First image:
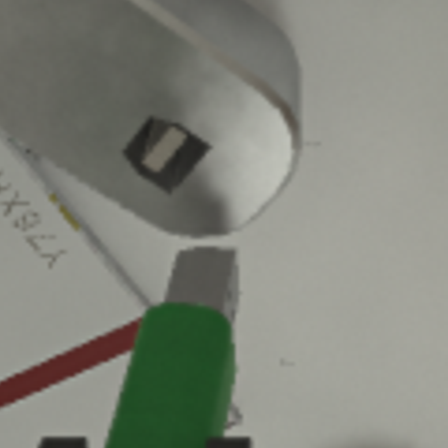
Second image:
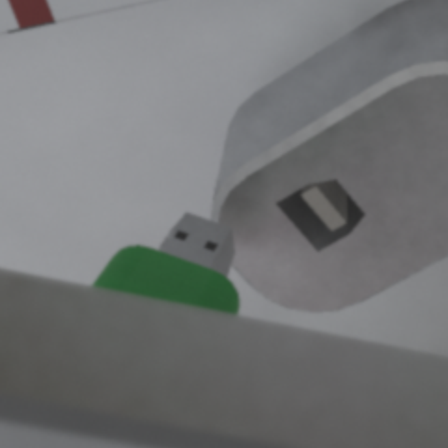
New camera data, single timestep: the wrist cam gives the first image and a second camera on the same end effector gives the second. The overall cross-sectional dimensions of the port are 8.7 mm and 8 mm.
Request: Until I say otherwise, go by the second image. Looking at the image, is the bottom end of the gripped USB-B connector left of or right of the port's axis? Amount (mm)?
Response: Left, 13.8 mm

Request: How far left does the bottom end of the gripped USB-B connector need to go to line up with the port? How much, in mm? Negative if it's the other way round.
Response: -13.8

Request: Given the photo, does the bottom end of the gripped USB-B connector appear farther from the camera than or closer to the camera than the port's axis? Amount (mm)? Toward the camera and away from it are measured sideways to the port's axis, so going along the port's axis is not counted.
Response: Farther, 3.3 mm

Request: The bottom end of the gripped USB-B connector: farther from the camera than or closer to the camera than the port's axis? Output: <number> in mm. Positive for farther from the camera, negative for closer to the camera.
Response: 3.3

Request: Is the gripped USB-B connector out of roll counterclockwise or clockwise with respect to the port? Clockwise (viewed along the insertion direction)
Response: Counterclockwise

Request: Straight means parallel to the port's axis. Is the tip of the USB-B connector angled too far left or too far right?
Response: Too far right

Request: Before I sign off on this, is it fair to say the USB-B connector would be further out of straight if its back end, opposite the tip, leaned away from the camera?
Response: No

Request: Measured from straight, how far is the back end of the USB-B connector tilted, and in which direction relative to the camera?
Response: 8°, toward the camera
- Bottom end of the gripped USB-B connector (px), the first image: (209, 268)
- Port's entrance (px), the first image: (163, 153)
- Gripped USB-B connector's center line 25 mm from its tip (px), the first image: (168, 437)
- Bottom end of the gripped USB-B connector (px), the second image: (202, 244)
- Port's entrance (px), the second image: (323, 212)
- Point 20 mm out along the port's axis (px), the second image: (317, 321)
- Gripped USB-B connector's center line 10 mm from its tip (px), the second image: (177, 286)
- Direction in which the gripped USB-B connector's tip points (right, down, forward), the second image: [0.20, -0.37, 0.91]
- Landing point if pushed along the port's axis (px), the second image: (207, 219)
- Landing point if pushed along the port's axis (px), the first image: (212, 244)

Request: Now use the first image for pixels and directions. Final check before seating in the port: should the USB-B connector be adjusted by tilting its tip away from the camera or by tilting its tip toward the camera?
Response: It should be adjusted by tilting its tip 11° away from the camera.

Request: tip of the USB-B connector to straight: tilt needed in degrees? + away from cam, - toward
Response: +11°
